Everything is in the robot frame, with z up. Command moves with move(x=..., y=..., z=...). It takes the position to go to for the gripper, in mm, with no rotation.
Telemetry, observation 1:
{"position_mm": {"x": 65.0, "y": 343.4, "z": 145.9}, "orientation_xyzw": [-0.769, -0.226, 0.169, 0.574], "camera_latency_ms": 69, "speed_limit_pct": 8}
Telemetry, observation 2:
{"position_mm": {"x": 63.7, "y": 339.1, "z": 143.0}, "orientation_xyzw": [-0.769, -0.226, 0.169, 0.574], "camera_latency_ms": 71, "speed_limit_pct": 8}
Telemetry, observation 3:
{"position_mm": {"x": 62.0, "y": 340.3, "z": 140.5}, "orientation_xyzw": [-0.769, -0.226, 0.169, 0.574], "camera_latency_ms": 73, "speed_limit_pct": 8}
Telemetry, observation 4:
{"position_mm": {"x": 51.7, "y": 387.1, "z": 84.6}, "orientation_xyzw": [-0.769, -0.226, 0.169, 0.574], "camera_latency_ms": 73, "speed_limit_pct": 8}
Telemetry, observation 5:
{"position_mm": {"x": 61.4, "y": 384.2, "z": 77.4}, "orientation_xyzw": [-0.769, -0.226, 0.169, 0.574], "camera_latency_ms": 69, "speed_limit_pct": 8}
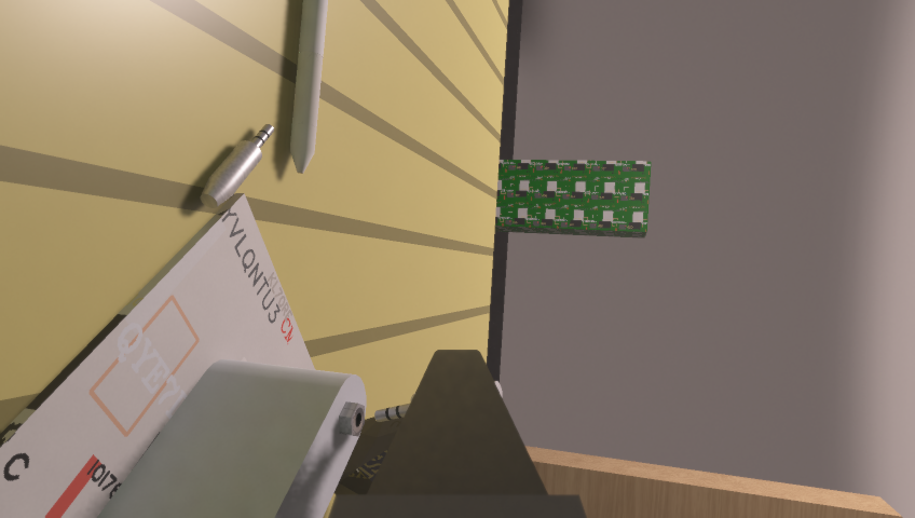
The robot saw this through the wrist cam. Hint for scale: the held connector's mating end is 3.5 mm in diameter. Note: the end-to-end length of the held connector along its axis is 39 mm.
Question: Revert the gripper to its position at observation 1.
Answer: move(x=65.0, y=343.4, z=145.9)

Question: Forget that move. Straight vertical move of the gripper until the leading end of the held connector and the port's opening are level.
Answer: move(x=61.4, y=384.2, z=75.2)

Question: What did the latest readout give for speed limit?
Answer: 8%

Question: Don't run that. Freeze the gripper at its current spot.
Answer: move(x=61.4, y=384.2, z=77.4)
